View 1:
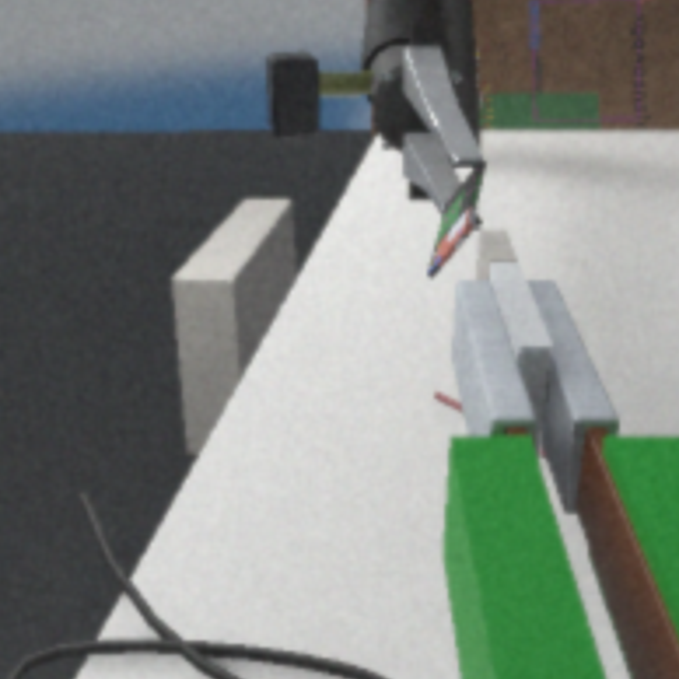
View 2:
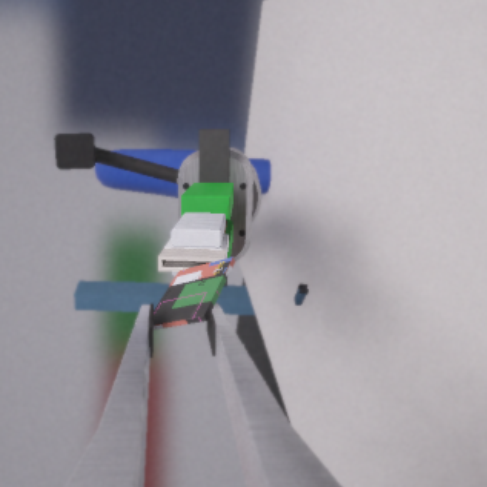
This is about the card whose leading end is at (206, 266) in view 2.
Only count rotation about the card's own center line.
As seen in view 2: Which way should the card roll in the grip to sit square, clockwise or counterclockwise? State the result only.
Clockwise
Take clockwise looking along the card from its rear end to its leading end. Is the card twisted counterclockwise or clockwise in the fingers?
Counterclockwise
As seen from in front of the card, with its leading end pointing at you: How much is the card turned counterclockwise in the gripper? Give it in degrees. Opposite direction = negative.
-31.3
